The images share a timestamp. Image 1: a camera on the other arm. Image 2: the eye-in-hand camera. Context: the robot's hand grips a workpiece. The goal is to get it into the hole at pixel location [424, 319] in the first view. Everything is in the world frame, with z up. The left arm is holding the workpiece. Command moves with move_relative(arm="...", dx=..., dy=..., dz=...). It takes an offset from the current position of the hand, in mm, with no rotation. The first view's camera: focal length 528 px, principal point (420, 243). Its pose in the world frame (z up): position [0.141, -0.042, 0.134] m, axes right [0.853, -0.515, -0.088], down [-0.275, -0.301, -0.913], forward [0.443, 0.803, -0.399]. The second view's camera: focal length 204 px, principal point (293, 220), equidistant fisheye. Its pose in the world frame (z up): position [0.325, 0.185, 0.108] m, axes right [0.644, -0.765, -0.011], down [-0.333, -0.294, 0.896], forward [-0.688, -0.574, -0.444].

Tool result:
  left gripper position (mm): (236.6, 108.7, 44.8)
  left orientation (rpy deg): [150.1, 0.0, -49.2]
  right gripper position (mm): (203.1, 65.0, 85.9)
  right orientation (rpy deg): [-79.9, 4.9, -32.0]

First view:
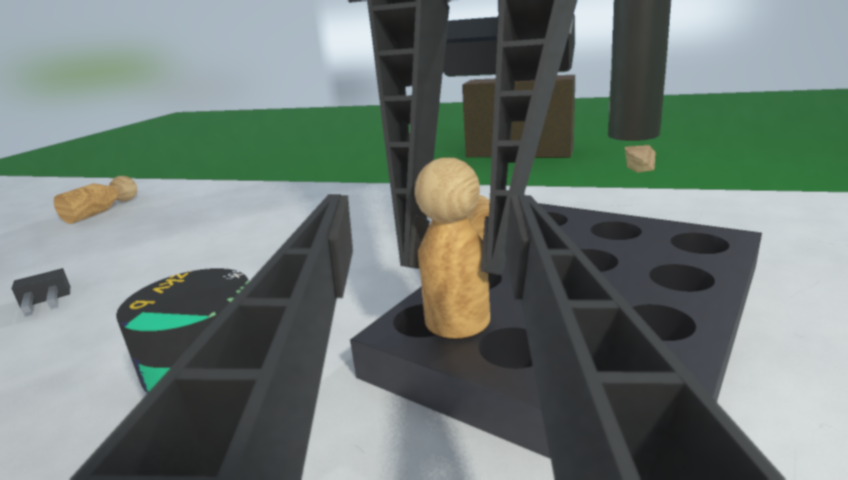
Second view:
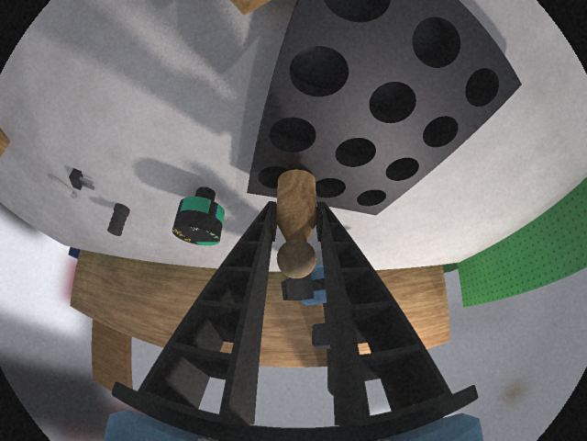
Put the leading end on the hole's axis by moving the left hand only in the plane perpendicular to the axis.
move_relative(arm="left", dx=-9.1, dy=10.9, dz=0.0)
